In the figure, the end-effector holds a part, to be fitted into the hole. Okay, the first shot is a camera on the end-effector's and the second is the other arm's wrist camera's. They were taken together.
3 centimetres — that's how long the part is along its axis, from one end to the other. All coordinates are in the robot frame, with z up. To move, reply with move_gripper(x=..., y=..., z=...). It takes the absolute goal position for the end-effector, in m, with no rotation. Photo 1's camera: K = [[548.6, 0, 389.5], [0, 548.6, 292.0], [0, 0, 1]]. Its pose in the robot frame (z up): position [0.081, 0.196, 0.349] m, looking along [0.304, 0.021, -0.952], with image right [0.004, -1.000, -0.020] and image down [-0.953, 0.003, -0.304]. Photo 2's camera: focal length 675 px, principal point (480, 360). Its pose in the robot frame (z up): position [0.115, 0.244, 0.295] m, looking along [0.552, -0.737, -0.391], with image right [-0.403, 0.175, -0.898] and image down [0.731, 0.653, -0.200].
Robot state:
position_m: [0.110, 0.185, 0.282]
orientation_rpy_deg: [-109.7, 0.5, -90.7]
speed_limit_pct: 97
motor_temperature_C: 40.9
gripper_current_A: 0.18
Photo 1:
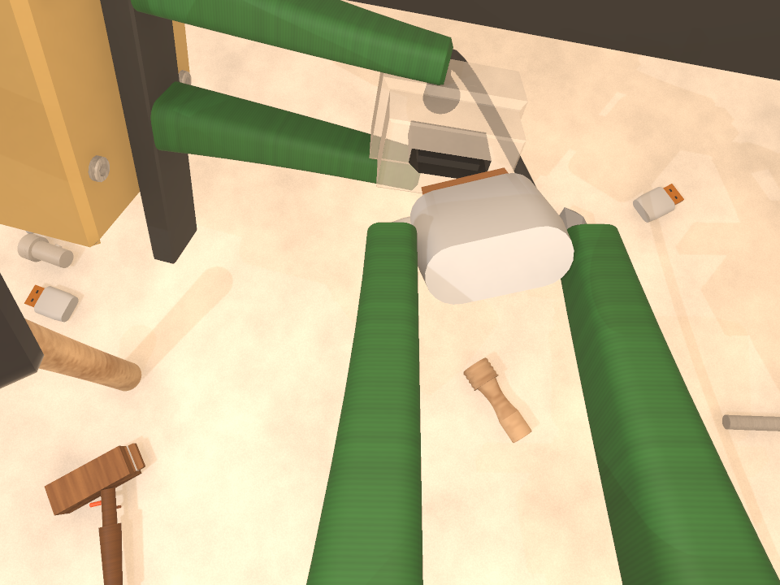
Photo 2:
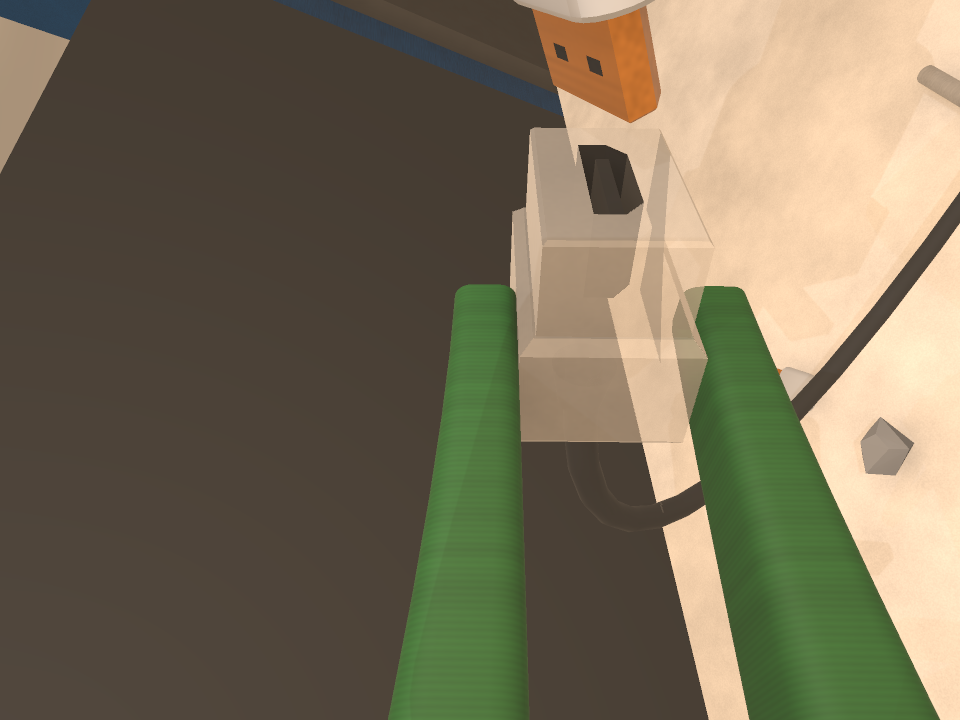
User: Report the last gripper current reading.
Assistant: 0.18 A
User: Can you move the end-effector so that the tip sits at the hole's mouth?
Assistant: move_gripper(x=0.116, y=0.187, z=0.279)
